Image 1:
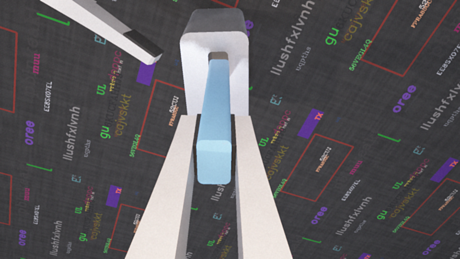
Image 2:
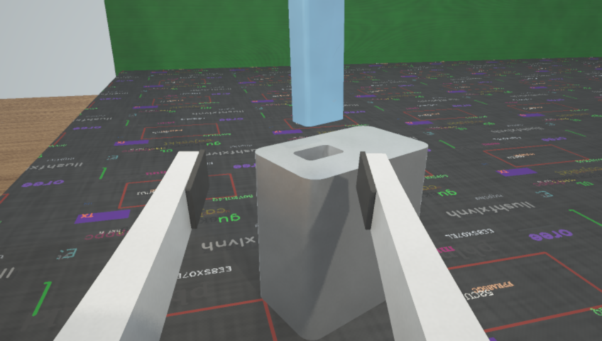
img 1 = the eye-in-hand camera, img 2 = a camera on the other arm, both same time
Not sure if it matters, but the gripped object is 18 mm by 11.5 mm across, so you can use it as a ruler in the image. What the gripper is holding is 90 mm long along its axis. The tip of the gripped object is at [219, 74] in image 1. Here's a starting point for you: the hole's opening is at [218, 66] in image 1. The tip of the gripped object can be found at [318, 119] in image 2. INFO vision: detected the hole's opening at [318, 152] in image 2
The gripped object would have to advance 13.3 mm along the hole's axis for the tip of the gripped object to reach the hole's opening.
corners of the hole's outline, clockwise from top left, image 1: [207, 51], [228, 51], [228, 80], [209, 81]
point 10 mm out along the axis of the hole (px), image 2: [319, 128]

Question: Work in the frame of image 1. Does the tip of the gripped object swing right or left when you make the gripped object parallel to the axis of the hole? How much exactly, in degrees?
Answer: 0 degrees
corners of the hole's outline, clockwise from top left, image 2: [290, 152], [326, 144], [346, 151], [309, 161]

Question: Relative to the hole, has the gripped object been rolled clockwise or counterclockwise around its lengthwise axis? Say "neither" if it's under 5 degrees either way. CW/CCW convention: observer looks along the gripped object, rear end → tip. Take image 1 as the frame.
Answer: neither
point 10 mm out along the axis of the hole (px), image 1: [218, 72]
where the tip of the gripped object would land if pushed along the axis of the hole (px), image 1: [219, 66]
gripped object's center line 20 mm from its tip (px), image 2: [317, 67]

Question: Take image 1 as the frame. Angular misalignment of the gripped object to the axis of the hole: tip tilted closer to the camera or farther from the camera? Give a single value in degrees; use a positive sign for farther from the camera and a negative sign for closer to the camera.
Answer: 2

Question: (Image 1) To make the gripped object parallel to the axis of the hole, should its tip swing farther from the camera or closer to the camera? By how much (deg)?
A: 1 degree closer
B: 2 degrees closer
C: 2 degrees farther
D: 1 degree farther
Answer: B
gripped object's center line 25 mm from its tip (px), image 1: [218, 90]
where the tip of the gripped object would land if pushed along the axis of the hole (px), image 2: [317, 151]
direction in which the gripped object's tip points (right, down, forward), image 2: [0.03, 0.92, 0.39]

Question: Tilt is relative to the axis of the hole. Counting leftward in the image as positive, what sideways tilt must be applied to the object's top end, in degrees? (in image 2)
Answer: -2°

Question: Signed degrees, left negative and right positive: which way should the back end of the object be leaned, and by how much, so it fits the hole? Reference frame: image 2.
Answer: +2°
